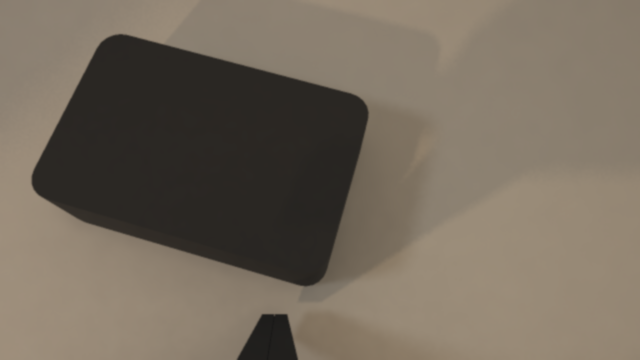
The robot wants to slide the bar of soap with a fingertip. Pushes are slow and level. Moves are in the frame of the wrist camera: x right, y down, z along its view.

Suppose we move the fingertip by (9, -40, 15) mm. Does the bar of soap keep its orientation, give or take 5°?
No
